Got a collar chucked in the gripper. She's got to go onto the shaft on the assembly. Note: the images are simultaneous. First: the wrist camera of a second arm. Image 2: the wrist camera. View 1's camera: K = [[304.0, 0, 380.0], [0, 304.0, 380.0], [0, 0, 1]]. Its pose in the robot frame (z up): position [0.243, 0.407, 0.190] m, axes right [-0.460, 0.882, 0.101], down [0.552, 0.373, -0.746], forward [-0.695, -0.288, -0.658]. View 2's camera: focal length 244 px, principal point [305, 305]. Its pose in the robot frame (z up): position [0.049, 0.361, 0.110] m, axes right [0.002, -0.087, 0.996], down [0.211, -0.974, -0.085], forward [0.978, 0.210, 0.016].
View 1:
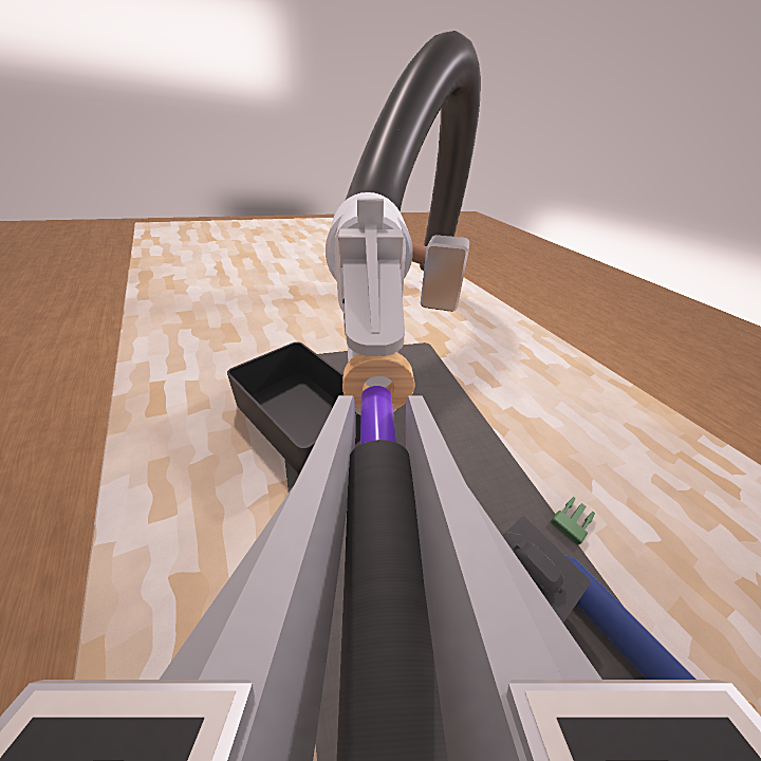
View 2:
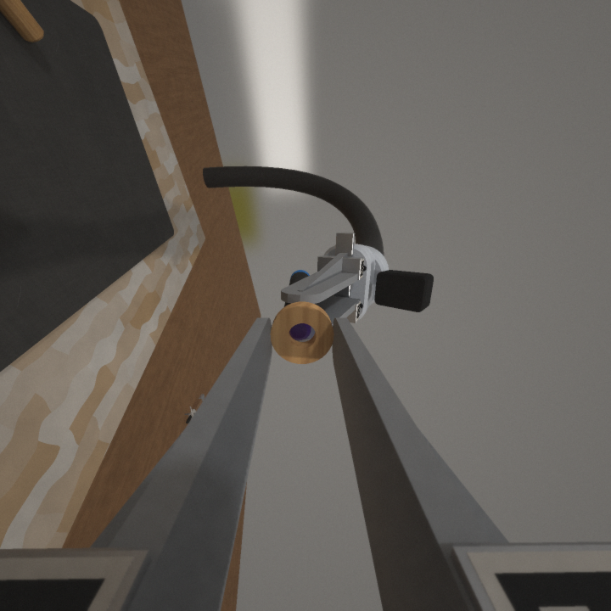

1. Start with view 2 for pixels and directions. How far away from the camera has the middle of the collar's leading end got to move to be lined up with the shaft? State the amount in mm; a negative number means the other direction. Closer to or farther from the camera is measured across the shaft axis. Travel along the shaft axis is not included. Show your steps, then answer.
View 2: leading end at [302, 330], shaft at [298, 331]
View 1: leading end at [378, 388], shaft at [376, 393]
Let g be the gap along the axis, d the offset away from view 2's camera, and s the offset to the right in view 2
s ≈ 1.5 mm
In view 2 it looks -0.5 mm out along the axis: 0.4 g + 0.91 d - 0.01 s = -0.5
In view 1 it looks 2.0 mm out along the axis: 0.68 g + 0.02 d + 0.74 s = 2.0
Solving: g = 1.3 mm, d = -1.1 mm
=> 1.1
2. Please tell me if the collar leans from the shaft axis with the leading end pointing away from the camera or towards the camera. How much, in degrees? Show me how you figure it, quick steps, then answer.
If it were straight, the collar would be seen about 24° from end-on
It's seen about 24° from end-on
Its back end leans 24 - 24 = 0°
=> 0 degrees
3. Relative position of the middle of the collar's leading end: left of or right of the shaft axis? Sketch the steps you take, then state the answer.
Leading end at [302, 330], shaft at [298, 331]
Gap along the axis ≈ 1.4 mm
Pushed straight on, it lands at [302, 328]
Its miss has a component of 3.2 px right
Scale that way ≈ 2.11 px/mm
Offset = 3.2 / 2.11 = 1.5 mm
=> Right
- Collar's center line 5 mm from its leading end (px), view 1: [378, 380]
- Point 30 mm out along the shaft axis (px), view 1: [373, 350]
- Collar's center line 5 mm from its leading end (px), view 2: [302, 334]
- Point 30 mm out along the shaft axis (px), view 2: [297, 365]
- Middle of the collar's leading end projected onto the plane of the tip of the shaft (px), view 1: [378, 390]
